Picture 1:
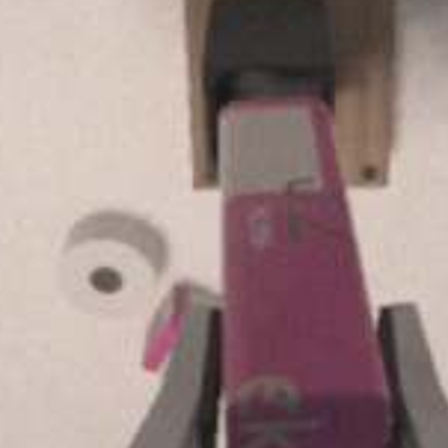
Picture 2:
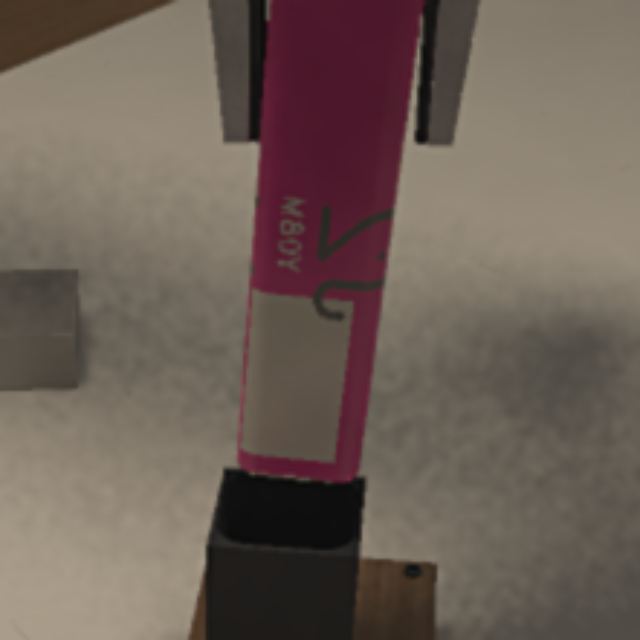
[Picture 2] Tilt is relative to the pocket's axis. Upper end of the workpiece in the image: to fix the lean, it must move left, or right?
left
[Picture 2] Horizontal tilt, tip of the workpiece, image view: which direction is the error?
Left
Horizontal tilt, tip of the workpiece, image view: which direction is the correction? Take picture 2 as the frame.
Right
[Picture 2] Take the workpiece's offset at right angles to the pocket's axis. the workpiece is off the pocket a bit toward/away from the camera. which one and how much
away, 1.7 mm
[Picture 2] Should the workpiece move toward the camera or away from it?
toward
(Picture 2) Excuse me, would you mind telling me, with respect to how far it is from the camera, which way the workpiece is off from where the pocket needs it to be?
Too far from the camera
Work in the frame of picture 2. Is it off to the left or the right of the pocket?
right
